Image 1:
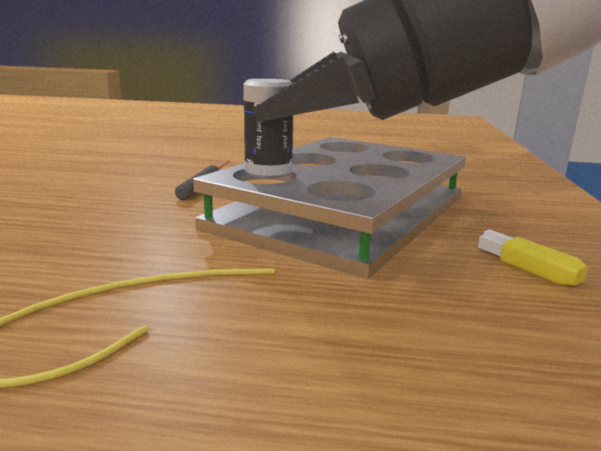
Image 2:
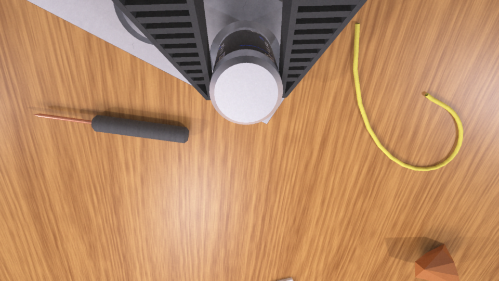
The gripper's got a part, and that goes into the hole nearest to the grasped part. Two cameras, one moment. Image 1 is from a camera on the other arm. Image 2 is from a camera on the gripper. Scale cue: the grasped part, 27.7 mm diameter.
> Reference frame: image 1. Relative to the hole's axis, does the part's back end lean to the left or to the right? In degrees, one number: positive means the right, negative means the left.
0.0
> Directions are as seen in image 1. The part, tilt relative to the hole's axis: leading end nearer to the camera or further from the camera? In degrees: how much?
0.1 degrees nearer
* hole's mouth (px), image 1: (264, 175)
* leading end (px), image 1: (268, 172)
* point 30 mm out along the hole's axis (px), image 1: (264, 123)
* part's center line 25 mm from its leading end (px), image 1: (268, 130)
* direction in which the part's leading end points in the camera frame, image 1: [-0.03, 0.93, 0.35]
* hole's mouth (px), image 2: (245, 58)
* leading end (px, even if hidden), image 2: (245, 54)
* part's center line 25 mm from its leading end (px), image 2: (245, 70)
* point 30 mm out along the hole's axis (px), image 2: (246, 78)
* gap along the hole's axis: 1.3 mm
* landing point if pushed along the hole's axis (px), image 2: (245, 53)
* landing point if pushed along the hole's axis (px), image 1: (268, 175)
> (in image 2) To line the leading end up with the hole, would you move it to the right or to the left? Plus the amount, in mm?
0.1 mm right
